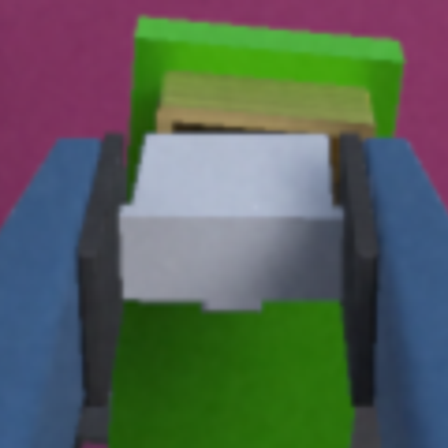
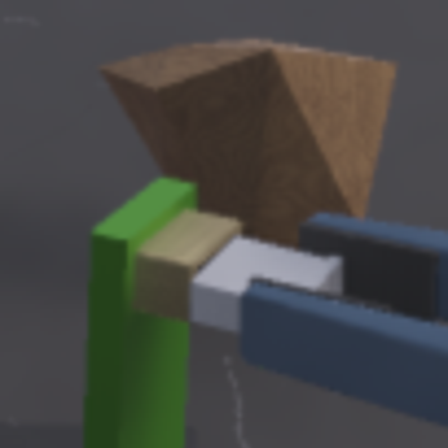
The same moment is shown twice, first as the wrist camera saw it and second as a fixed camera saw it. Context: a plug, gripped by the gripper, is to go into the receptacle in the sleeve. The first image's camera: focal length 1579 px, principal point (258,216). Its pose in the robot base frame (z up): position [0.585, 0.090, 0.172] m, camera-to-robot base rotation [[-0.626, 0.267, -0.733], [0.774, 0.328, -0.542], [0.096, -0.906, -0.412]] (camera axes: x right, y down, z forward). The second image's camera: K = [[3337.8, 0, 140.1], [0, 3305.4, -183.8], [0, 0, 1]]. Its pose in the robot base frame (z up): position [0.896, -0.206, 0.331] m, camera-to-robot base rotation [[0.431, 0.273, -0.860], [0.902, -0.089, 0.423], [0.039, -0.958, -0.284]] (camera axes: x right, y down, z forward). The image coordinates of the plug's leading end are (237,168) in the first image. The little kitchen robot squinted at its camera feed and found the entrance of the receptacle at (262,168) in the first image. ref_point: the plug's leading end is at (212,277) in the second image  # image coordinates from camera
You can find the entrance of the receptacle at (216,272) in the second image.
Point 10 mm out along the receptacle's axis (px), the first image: (262,216)
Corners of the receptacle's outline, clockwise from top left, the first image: (172,121), (359,138), (349,215), (166,199)
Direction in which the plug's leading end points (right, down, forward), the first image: [0.01, -0.42, 0.91]
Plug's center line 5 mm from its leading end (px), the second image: (242,285)
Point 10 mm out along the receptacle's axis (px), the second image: (276,286)
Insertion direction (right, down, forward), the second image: [-0.90, -0.16, 0.40]
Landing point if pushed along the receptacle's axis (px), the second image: (210,277)
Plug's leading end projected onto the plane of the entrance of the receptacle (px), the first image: (237,167)

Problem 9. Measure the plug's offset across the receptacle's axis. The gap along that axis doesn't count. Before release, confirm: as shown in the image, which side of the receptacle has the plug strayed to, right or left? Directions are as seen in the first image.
Left

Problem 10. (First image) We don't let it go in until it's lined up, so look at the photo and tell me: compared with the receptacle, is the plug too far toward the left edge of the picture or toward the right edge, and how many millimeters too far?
Toward the left edge, 2.2 mm

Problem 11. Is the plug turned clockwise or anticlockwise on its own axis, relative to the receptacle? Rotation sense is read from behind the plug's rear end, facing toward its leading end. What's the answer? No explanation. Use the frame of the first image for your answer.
Anticlockwise

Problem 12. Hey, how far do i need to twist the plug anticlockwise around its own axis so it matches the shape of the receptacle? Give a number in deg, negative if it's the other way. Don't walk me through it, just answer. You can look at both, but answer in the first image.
-5

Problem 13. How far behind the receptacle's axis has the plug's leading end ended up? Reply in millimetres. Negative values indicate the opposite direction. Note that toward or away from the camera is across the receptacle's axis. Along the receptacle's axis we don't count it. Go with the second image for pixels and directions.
-1.9

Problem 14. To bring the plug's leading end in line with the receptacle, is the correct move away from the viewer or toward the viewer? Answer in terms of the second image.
Away
